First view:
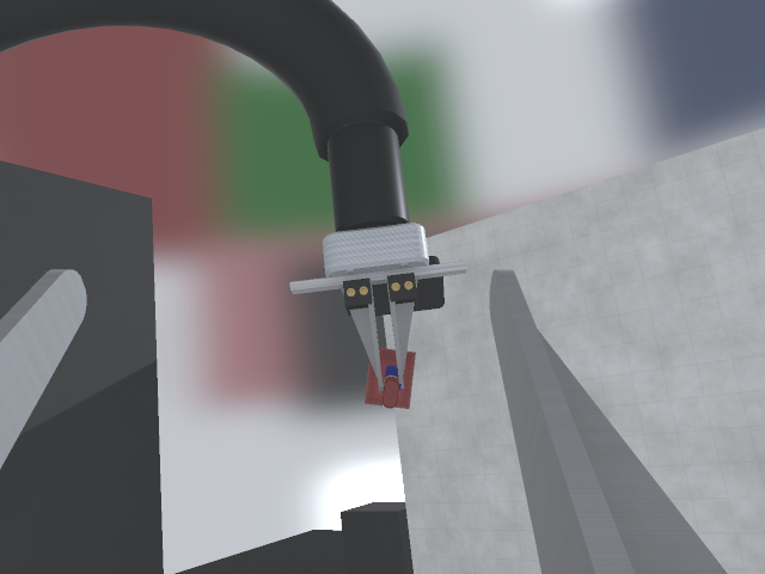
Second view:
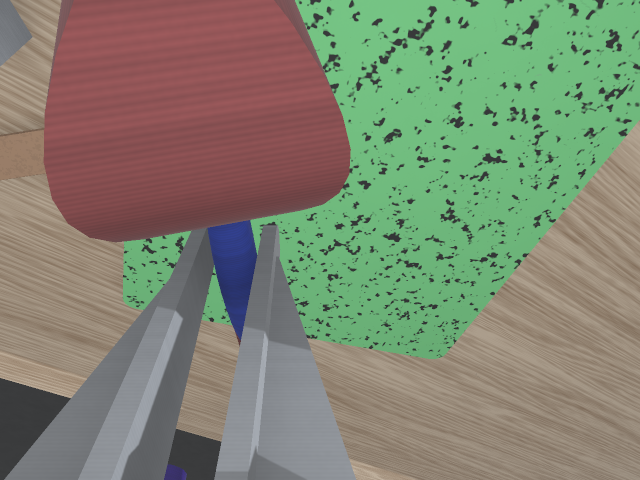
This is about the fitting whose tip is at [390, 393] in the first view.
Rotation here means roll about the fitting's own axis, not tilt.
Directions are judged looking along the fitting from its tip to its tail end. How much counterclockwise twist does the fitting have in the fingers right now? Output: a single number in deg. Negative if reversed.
-14

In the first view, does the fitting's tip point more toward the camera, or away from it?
toward
